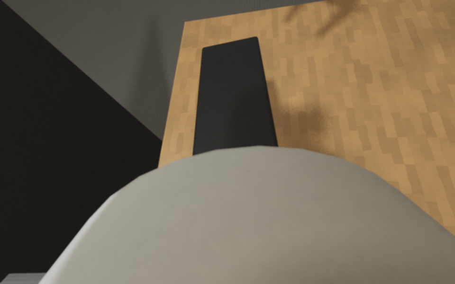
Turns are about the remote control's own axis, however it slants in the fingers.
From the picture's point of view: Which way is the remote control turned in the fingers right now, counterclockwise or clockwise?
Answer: counterclockwise
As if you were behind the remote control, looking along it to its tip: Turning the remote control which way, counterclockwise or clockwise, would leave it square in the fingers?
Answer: clockwise
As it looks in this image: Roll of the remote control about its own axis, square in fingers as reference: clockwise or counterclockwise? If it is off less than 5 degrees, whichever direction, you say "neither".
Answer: counterclockwise
